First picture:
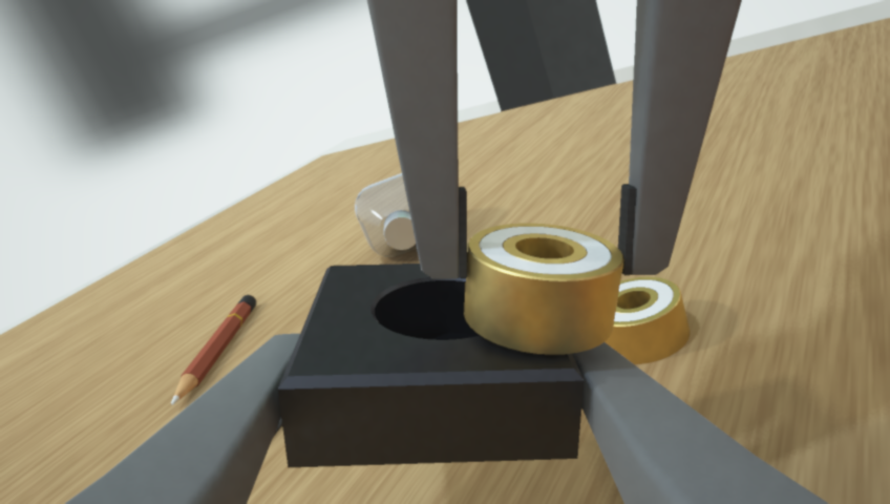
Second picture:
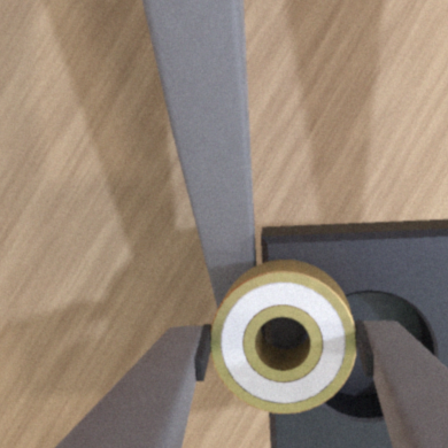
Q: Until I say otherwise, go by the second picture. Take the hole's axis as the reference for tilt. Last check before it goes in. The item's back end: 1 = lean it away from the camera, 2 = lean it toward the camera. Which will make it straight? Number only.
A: 1
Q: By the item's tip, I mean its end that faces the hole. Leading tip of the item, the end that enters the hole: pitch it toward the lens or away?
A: Toward the lens
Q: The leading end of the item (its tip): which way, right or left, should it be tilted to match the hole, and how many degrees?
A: Left, 2°
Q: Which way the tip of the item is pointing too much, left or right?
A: It points too much to the right.
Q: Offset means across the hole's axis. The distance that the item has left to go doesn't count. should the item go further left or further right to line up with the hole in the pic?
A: further right
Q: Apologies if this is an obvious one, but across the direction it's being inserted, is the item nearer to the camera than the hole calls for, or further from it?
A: nearer
